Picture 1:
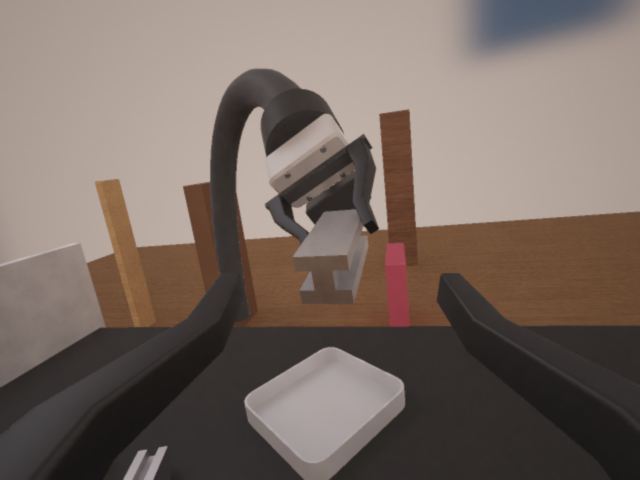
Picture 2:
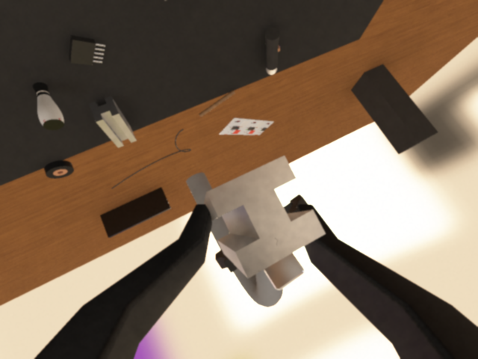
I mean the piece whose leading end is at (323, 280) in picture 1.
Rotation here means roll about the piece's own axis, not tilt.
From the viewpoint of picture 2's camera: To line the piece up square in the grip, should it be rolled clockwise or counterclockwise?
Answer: Clockwise

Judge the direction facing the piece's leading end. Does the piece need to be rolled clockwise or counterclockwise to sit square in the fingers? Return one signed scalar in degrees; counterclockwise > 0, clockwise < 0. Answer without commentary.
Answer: 27

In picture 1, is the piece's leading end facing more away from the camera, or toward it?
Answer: Toward
